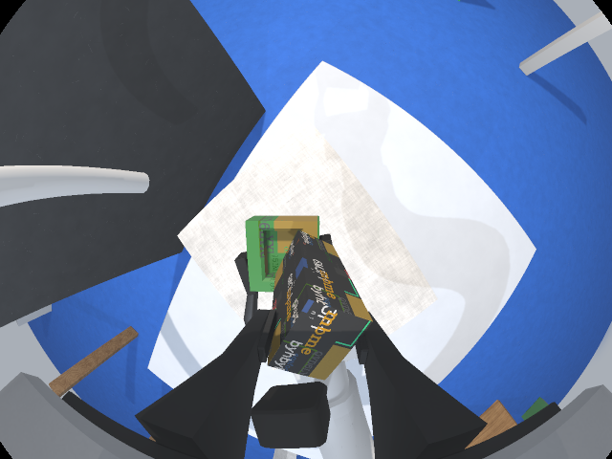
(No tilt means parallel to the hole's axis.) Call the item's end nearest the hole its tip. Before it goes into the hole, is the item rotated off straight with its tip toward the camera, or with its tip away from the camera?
It's rotated with its tip toward the camera.
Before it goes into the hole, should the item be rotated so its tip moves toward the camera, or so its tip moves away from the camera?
It should be rotated so its tip moves away from the camera.
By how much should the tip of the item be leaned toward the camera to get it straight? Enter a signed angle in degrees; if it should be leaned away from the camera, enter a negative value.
-2°
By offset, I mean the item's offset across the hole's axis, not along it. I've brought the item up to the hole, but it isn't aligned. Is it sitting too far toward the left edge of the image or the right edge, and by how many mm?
The right edge, 14.2 mm
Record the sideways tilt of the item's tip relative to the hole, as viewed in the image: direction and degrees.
Left, 7°
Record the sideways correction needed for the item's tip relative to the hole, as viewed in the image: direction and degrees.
Right, 7°
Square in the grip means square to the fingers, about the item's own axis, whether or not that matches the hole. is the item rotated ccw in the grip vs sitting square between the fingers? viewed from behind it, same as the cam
no
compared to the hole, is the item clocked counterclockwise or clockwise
clockwise
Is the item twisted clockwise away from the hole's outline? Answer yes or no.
Yes
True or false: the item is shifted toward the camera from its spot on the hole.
True
